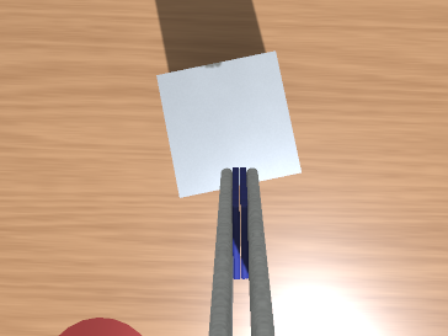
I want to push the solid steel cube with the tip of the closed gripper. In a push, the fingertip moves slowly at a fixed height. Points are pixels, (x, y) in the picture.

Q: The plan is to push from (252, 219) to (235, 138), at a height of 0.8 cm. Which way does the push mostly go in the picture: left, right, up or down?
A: up

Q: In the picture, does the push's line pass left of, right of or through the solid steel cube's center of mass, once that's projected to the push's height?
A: Through it

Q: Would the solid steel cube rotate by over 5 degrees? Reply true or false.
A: false
